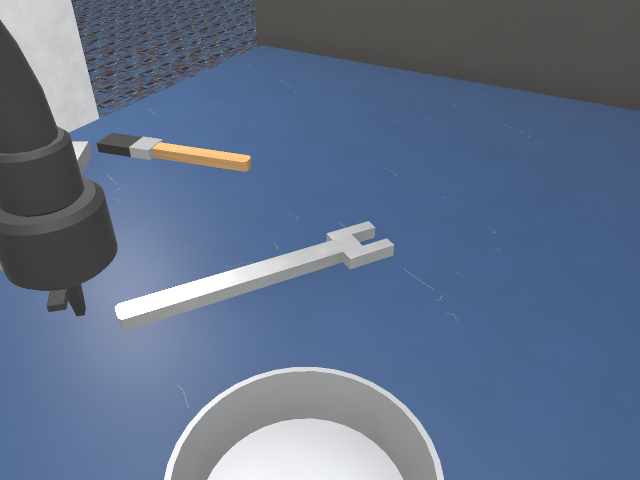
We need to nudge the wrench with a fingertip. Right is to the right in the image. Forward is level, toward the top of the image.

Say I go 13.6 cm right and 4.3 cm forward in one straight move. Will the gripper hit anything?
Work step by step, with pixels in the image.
Path of the gripper's tip: [81, 312] to [260, 278]
Height above the table: 0.6 cm to 0.6 cm
After 2.5 cm, a finger hits the wrench at [117, 304].
Answer: Yes
